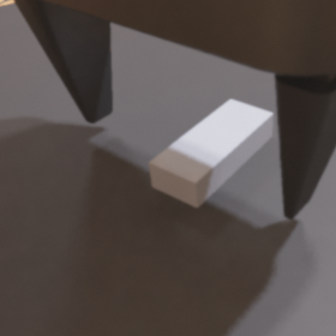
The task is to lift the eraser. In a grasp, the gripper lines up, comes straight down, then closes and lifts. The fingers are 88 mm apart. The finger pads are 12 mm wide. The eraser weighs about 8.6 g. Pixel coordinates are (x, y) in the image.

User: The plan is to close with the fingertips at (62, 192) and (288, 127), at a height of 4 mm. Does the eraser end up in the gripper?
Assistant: Yes.
